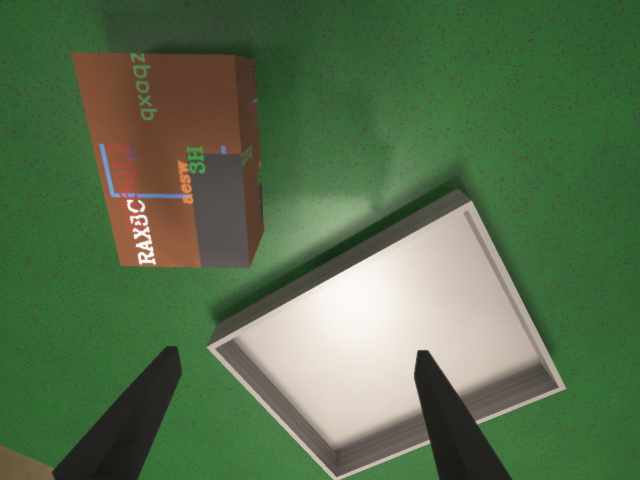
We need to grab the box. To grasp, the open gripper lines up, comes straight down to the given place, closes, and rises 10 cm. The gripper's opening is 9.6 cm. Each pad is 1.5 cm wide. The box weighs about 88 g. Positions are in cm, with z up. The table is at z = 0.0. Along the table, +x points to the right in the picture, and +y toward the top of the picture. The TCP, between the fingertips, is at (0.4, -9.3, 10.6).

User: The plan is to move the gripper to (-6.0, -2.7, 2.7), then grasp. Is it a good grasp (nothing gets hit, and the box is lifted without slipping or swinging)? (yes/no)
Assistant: yes

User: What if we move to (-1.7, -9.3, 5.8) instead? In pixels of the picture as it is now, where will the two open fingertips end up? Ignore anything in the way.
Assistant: (171, 295) and (354, 298)

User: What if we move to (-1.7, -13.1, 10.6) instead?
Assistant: (145, 424) and (358, 428)

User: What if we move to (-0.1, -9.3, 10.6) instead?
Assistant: (166, 358) and (401, 362)

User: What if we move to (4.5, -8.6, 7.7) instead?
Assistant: (286, 305) and (491, 308)

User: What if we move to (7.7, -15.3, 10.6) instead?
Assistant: (353, 460) and (558, 463)

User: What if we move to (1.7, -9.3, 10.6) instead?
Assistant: (212, 359) and (448, 363)

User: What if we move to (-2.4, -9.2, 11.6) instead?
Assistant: (97, 374) and (348, 379)
